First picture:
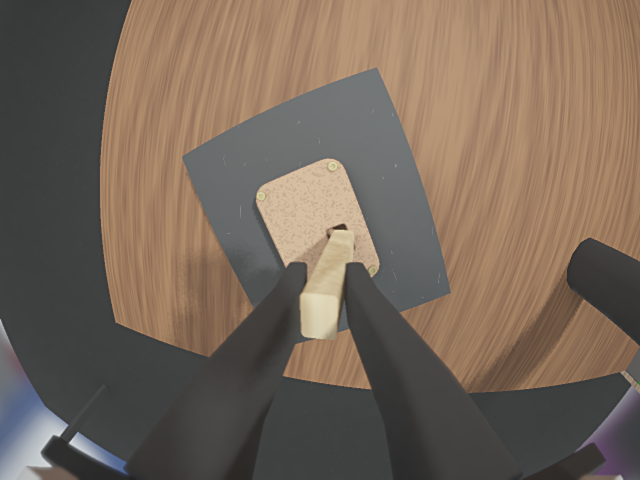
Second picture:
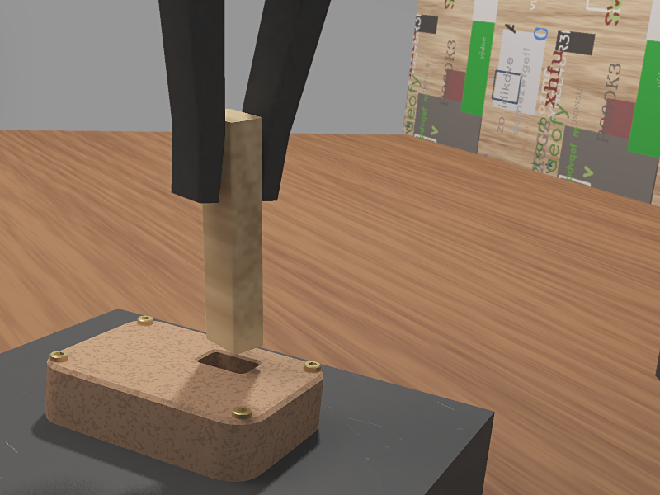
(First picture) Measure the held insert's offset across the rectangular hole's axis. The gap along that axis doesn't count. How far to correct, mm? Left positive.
1.5 mm
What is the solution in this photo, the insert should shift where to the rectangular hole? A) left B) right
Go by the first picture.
A
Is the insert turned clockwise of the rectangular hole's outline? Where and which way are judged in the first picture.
Yes.
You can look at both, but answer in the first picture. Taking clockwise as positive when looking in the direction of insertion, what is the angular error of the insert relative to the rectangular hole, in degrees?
22.3°
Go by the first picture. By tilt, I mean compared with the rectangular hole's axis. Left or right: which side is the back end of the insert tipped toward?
Left
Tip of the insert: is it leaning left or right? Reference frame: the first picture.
Right.
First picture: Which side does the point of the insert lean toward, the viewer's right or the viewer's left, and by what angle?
The viewer's right, 6.7°
